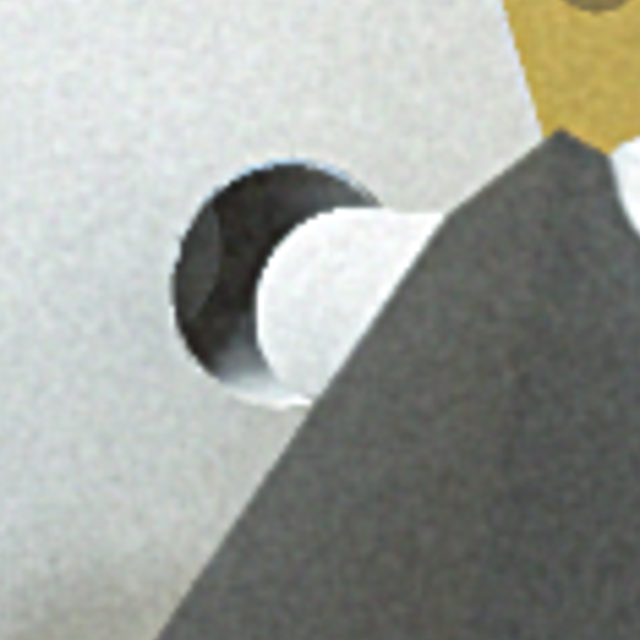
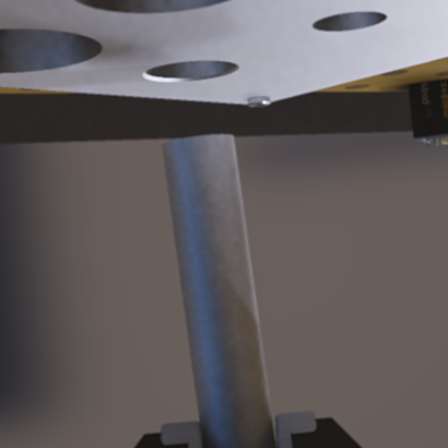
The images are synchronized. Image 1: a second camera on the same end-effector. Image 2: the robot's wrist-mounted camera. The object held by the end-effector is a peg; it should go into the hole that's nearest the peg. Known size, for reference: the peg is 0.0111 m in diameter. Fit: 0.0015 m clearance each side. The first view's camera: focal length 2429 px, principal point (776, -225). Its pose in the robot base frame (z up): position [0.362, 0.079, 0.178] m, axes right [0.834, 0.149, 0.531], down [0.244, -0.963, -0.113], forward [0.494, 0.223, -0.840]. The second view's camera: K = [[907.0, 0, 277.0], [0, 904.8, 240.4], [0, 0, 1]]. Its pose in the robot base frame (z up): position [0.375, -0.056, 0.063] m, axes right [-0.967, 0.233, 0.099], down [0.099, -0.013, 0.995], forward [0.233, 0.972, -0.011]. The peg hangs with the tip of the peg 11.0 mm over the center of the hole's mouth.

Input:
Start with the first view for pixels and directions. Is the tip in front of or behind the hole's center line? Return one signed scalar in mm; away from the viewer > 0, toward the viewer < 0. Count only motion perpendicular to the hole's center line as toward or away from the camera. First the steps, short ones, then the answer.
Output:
The first view: tip at (350, 307), hole at (287, 281)
The second view: tip at (197, 140), hole at (191, 71)
Let g be the gap along the axis, d the offset away from the first view's camera, and s the offset downward in the first view
s ≈ 0.9 mm
In the first view it looks 3.8 mm out along the axis: 0.36 g + 0.93 d - 0.01 s = 3.8
In the second view it looks 10.6 mm out along the axis: 0.98 g + 0.06 d - 0.19 s = 10.6
Solving: g = 11.0 mm, d = -0.2 mm
Answer: -0.2
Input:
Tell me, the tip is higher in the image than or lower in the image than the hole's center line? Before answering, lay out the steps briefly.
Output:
Tip at (350, 307), hole at (287, 281)
Gap along the axis ≈ 11.0 mm
Pushed straight in, it lands at (281, 295)
Its miss has a component of 14.9 px toward the bottom of the picture
Scale that way ≈ 16.8 px/mm
Offset = 14.9 / 16.8 = 0.9 mm
Answer: lower
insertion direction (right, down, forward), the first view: [-0.53, 0.11, 0.84]
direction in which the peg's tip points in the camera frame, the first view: [-0.50, 0.13, 0.85]
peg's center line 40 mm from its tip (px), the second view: (232, 398)
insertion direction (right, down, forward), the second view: [-0.10, -0.99, 0.01]
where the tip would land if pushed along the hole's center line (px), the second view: (190, 70)
